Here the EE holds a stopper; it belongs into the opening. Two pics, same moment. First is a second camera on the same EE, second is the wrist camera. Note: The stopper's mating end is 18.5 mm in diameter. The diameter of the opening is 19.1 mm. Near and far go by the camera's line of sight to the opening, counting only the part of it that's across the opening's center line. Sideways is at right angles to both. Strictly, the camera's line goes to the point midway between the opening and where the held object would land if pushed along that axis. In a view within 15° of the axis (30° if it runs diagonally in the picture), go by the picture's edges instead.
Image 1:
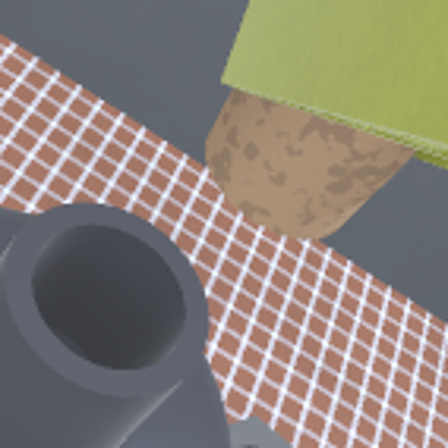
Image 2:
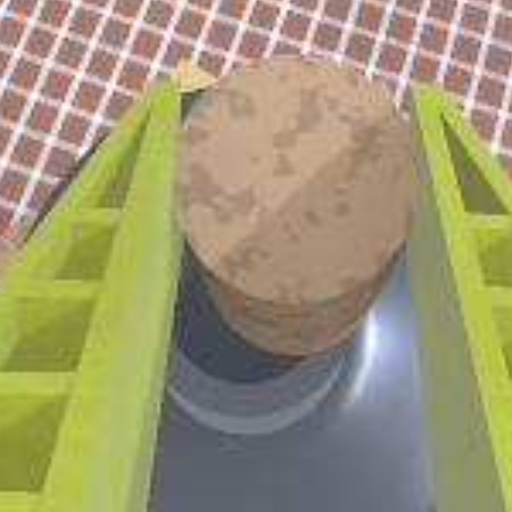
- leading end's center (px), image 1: (276, 177)
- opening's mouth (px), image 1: (111, 294)
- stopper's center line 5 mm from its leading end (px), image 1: (300, 144)
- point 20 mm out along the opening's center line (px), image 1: (193, 196)
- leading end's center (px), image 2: (293, 259)
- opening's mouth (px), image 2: (246, 289)
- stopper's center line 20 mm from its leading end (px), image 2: (294, 183)
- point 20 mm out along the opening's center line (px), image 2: (243, 254)
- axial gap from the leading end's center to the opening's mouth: 28.8 mm
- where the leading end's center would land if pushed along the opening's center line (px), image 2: (289, 308)
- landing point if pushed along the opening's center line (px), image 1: (148, 320)
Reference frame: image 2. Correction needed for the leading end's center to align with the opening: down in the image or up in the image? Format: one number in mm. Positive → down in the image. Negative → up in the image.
-2.0
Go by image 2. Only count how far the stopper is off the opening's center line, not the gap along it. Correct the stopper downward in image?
No
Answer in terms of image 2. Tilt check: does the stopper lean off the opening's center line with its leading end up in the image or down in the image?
down
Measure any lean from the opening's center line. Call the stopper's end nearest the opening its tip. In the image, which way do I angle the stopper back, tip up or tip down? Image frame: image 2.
Tip up
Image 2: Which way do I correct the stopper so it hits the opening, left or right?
left
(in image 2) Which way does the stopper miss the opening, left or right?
right
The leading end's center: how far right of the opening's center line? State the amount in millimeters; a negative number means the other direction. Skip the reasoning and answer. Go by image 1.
5.2
